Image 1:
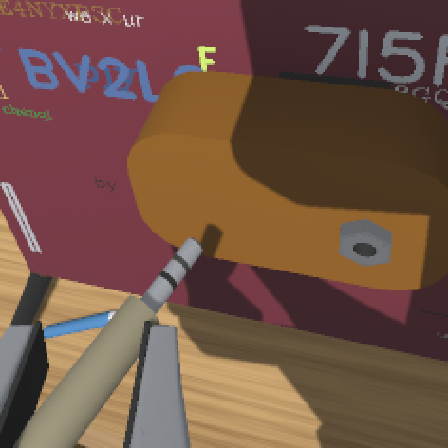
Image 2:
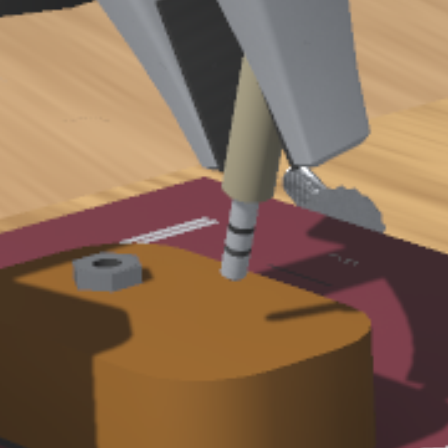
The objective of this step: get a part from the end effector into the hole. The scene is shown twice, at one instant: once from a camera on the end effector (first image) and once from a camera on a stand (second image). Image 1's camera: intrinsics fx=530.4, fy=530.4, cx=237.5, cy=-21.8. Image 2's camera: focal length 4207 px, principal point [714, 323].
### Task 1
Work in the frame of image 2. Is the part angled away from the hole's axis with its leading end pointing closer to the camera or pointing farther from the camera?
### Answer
farther
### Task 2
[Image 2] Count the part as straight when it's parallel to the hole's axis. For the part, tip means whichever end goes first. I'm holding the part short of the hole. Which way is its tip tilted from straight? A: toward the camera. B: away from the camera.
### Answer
B
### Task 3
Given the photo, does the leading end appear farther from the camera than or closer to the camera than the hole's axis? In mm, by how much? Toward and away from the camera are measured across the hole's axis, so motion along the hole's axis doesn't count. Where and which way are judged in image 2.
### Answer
closer, 24.5 mm
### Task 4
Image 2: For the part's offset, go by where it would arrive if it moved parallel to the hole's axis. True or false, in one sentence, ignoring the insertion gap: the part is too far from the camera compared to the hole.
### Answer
False, it is not too far from the camera.
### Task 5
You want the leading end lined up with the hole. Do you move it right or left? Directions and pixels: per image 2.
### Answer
left
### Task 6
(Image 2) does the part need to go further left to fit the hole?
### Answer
yes
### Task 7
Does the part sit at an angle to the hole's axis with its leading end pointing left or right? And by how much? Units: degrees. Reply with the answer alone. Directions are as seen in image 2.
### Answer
left, 10.3°
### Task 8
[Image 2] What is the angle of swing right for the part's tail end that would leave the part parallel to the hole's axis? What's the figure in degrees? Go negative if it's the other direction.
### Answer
-10.3
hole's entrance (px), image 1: [364, 249]
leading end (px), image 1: [196, 243]
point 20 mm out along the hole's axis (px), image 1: [359, 377]
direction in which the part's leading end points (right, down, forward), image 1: [0.55, -0.44, 0.71]
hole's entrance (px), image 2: [106, 263]
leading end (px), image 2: [233, 275]
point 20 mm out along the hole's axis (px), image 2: [97, 124]
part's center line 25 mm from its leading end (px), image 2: [260, 118]
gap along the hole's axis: 5.3 mm
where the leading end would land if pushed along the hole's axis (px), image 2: [235, 313]
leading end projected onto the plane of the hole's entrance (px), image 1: [204, 217]
